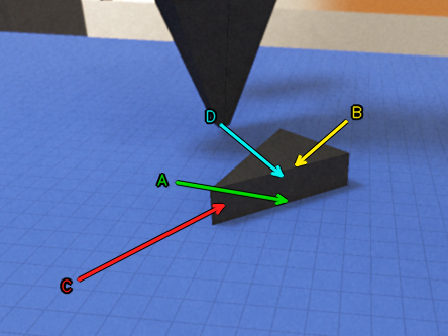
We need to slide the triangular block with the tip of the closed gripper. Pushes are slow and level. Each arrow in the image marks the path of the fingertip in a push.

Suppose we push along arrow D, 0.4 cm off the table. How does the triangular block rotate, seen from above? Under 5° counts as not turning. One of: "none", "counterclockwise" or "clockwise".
clockwise
